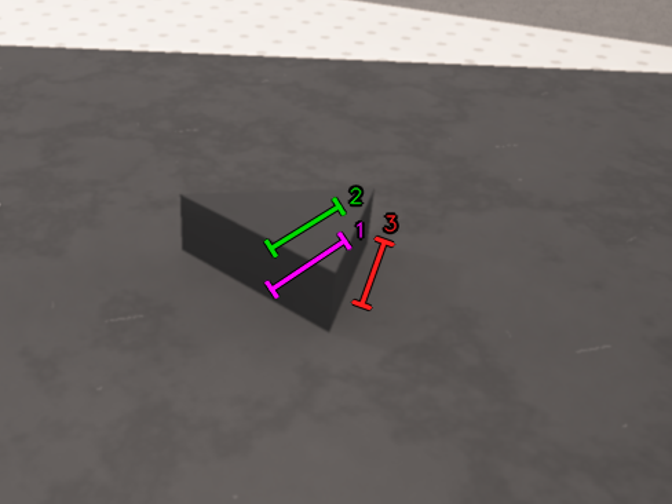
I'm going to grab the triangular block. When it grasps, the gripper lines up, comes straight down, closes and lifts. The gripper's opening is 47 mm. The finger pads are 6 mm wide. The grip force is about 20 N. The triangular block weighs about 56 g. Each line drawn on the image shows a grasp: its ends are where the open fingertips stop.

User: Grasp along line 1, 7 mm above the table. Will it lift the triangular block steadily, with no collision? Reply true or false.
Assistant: false
